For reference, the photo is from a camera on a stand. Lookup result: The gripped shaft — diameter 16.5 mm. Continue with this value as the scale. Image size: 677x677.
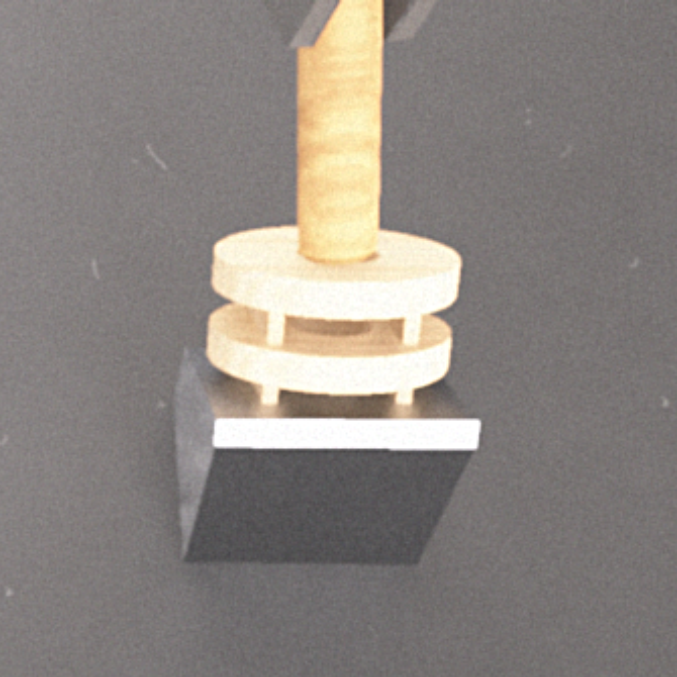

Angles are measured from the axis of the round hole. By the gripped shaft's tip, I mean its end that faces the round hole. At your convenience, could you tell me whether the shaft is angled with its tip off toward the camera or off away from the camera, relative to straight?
Away
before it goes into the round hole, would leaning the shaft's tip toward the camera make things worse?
no
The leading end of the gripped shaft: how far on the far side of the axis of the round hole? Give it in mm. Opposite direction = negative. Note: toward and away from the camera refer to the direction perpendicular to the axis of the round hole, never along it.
-6
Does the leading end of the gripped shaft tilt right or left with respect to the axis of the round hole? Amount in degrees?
Right, 5 degrees
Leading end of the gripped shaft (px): (337, 256)
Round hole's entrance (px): (338, 253)
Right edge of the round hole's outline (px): (380, 255)
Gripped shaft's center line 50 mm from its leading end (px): (339, 19)
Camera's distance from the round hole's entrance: 44.9 cm
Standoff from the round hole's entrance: 1 mm
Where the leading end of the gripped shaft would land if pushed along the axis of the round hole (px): (336, 260)
